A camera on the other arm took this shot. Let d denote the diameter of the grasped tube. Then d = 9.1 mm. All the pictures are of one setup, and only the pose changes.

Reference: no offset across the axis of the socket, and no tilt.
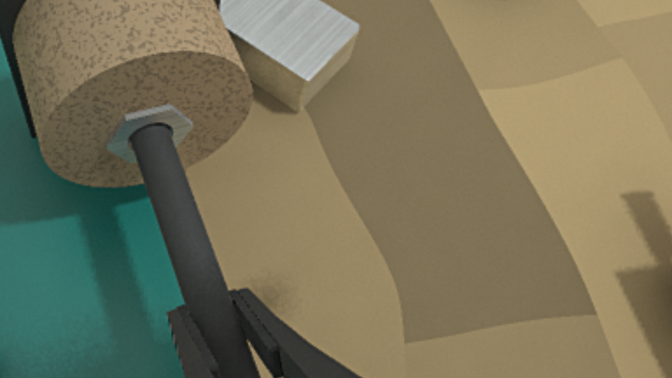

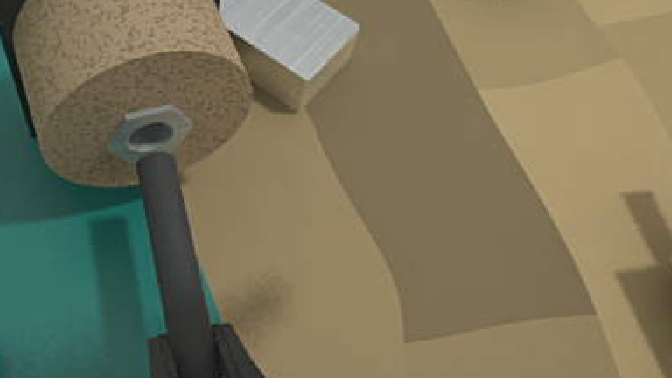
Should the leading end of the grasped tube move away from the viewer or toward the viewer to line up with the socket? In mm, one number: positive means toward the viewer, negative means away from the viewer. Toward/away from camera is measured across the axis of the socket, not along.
+5
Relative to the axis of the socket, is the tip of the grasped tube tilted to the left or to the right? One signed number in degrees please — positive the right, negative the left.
+7
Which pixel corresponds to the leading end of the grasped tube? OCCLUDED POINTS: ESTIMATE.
[155, 162]

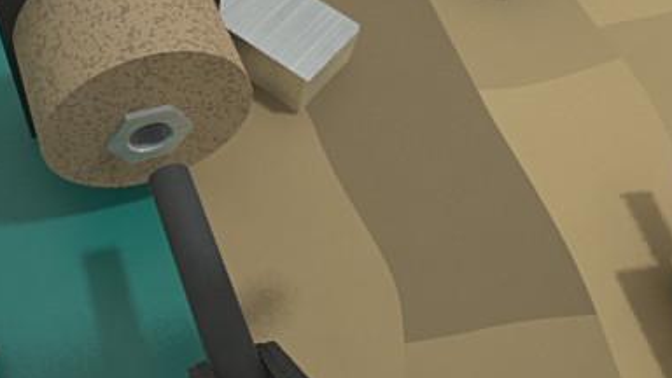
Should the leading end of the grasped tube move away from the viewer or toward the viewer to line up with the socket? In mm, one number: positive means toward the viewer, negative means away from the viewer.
-5
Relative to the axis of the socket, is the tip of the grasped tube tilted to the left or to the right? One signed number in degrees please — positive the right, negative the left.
0
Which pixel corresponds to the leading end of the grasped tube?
[168, 176]

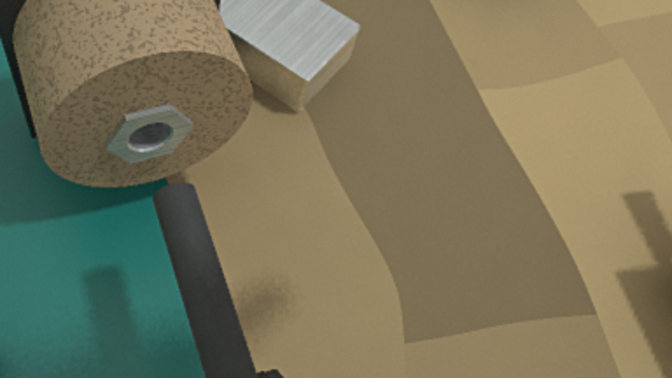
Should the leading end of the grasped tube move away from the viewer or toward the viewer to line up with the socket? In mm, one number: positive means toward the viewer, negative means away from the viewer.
-6
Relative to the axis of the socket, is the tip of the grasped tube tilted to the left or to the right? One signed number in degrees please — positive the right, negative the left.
+2
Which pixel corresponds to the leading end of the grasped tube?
[173, 194]

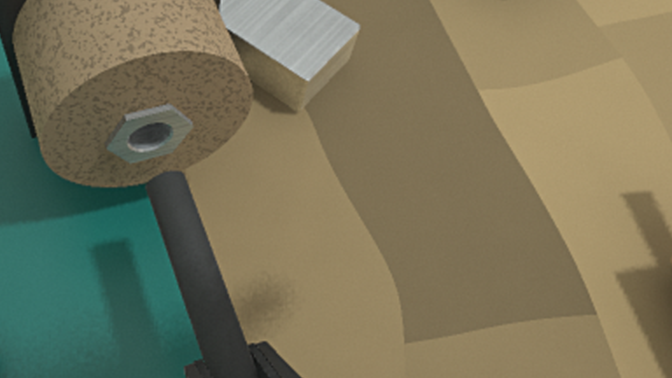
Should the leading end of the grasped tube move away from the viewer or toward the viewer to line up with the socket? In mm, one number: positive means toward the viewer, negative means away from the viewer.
+1
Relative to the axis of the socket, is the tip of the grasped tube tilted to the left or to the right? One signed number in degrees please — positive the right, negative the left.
0
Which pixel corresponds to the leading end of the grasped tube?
[165, 182]

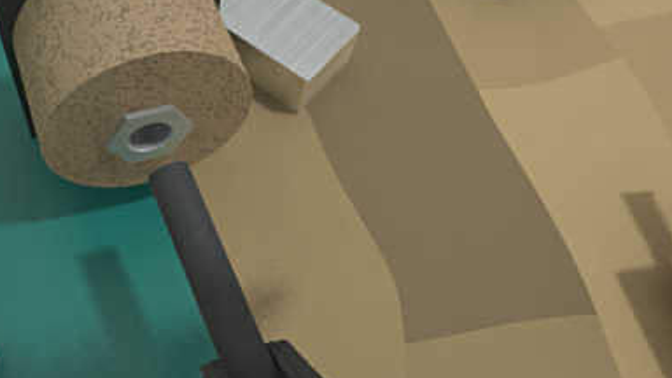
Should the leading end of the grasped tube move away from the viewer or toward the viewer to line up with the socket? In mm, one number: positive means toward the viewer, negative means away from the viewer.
-7
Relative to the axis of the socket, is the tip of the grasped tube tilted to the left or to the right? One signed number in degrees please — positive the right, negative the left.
-3
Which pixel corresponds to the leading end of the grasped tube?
[168, 173]
